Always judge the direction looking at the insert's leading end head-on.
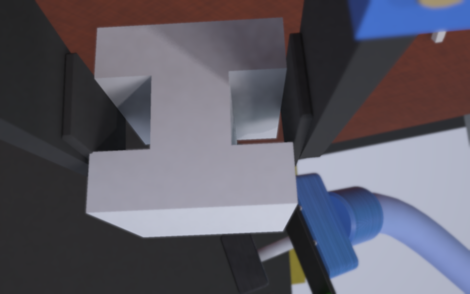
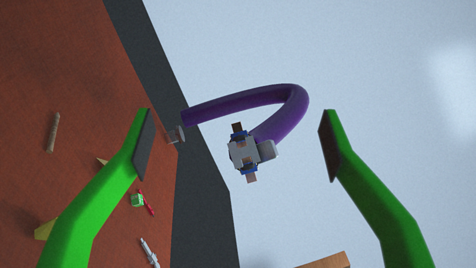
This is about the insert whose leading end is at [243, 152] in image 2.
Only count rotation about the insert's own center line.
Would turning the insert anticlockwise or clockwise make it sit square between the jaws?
Clockwise
